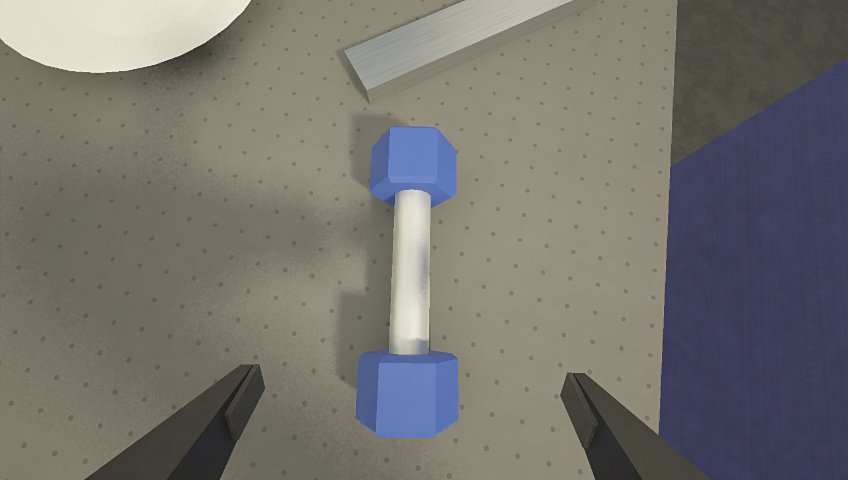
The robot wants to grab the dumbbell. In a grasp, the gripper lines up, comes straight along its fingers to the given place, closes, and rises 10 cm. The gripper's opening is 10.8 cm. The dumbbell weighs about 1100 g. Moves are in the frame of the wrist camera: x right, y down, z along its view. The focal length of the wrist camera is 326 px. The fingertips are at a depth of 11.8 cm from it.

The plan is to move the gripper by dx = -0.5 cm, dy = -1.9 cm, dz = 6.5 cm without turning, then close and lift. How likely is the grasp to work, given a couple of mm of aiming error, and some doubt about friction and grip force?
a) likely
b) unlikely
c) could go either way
b
